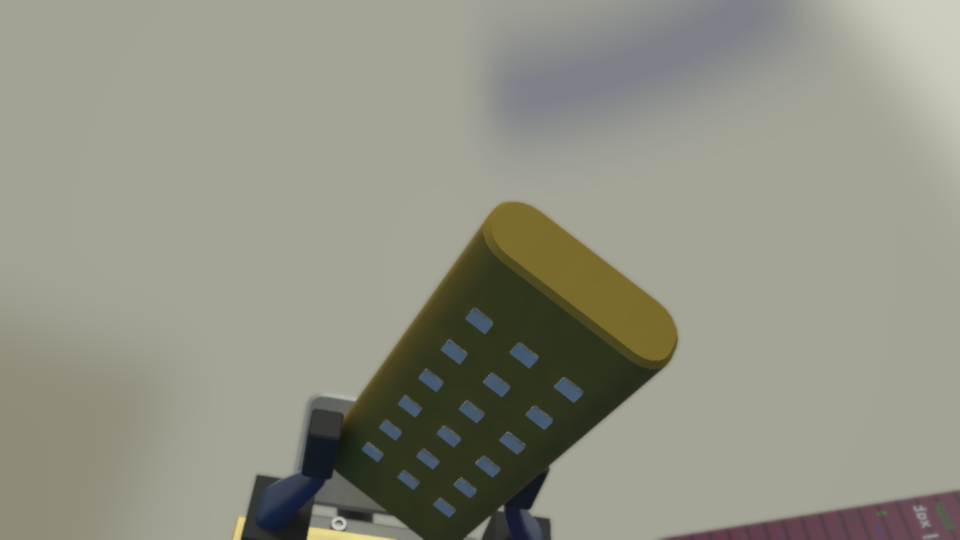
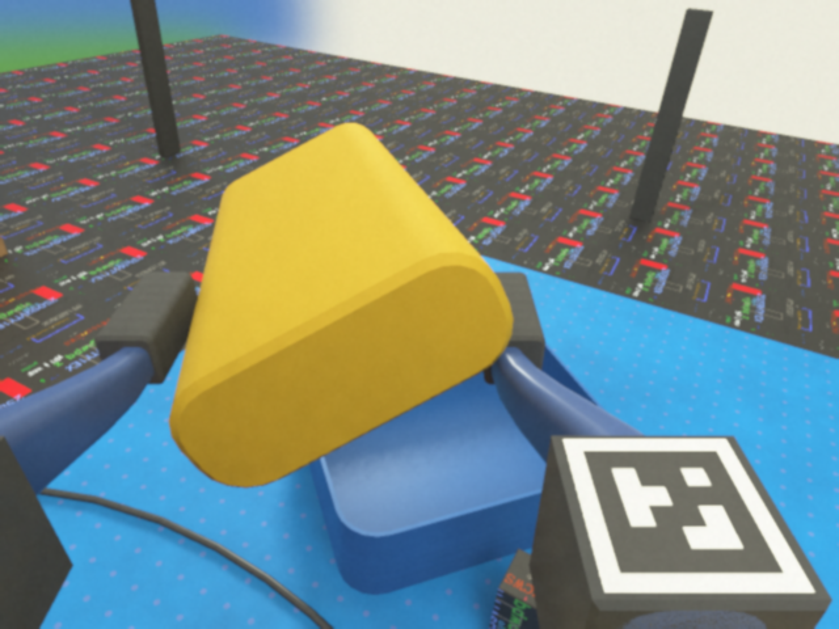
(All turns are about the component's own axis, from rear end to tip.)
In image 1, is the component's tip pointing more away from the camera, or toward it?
toward
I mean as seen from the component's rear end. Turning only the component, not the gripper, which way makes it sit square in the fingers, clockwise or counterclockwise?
clockwise
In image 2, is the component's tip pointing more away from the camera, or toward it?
away
